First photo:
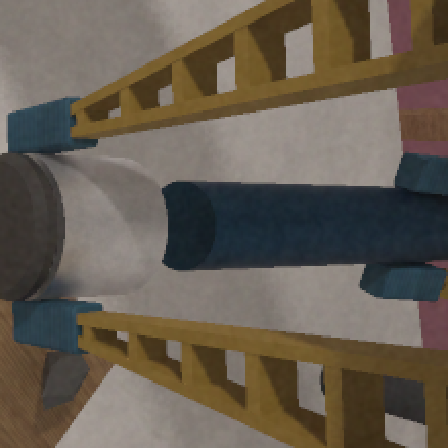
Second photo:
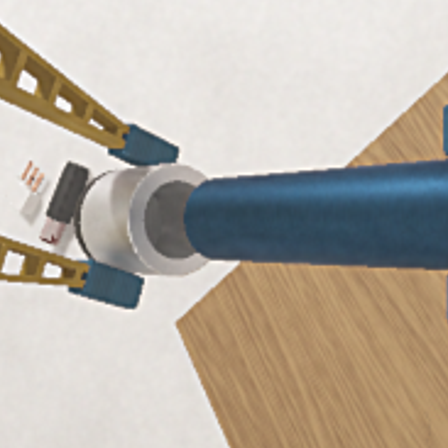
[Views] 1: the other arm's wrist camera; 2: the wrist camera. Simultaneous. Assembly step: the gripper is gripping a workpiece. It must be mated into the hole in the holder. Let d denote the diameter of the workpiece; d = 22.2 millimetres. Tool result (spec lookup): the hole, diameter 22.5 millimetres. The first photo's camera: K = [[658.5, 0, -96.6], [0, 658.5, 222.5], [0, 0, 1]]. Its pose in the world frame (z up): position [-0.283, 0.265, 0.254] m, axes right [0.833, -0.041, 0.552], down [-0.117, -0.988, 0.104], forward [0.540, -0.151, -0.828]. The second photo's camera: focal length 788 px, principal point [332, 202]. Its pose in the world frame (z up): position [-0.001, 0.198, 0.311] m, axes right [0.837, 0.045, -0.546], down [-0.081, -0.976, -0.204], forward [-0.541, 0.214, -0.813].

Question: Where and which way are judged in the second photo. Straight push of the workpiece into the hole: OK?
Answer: Yes. It's lined up and straight, so slide it straight in.
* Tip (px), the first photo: [179, 225]
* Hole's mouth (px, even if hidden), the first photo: [118, 226]
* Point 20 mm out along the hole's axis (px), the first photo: [182, 225]
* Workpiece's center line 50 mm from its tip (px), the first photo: [318, 225]
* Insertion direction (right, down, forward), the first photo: [-0.93, 0.00, -0.38]
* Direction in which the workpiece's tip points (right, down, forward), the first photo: [-0.93, 0.00, -0.38]
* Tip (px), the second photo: [219, 219]
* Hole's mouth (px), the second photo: [178, 219]
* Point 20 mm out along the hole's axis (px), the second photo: [221, 219]
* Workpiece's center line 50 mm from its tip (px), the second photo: [356, 216]
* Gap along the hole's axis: 19 mm
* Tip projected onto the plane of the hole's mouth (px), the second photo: [178, 219]
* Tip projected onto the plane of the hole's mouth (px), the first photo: [118, 226]
